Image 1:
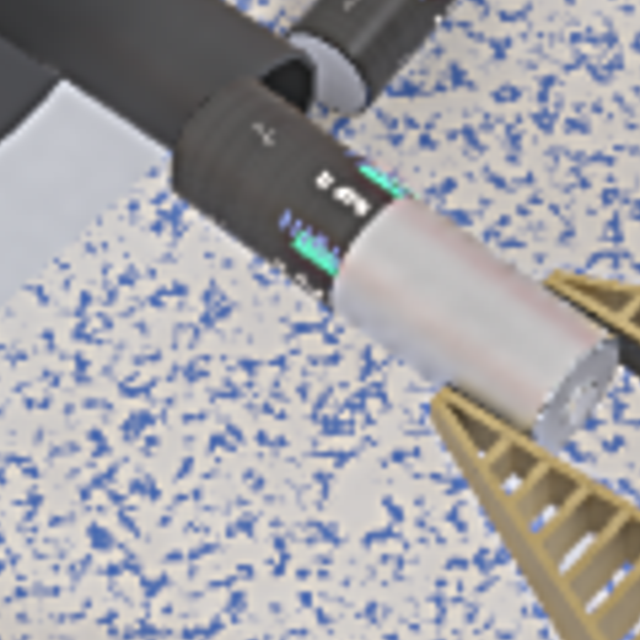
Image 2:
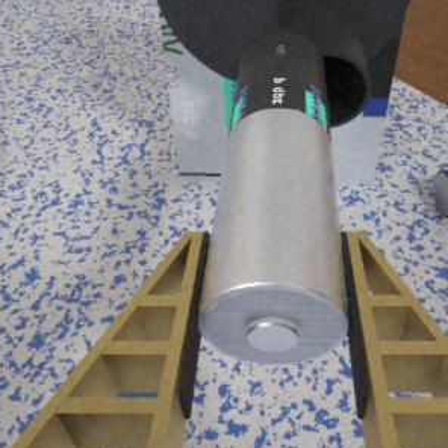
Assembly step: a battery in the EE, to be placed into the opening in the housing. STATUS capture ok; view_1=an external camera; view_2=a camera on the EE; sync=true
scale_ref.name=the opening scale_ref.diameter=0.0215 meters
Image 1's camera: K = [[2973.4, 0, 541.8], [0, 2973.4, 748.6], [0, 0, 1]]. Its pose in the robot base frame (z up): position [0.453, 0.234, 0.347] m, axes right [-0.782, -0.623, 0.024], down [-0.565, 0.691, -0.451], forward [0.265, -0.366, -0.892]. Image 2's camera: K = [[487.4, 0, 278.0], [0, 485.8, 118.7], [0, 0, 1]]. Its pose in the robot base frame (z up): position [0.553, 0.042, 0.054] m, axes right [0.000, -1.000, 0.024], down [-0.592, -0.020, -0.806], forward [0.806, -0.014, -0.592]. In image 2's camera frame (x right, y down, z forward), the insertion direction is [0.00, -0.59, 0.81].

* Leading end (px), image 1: (214, 137)
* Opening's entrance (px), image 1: (266, 122)
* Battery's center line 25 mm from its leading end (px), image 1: (340, 229)
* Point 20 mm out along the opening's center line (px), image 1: (366, 189)
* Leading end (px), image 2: (281, 66)
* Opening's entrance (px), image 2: (325, 92)
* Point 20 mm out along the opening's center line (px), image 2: (331, 139)
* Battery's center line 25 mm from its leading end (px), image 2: (279, 127)
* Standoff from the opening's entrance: 0.4 mm
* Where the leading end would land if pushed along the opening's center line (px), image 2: (281, 65)
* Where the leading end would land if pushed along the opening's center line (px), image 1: (212, 136)
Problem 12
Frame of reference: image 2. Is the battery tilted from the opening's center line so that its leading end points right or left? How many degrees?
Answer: 1.4° right
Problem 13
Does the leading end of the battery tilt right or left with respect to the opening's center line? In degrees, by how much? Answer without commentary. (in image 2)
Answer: 1.4° right
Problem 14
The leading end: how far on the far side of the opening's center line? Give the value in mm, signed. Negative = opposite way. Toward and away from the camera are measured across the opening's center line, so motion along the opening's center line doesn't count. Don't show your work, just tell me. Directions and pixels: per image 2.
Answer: -9.1
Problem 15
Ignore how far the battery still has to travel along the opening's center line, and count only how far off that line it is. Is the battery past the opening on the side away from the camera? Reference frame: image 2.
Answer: No
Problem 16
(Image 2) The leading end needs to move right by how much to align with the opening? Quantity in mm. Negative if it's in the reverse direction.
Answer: 10.5
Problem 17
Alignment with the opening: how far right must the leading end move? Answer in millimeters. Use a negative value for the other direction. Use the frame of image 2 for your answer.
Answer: 10.5
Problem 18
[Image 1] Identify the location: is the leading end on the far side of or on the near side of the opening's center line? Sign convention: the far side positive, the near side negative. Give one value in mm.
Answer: -12.4
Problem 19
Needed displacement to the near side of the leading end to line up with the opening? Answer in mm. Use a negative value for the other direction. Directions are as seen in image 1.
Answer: -12.4
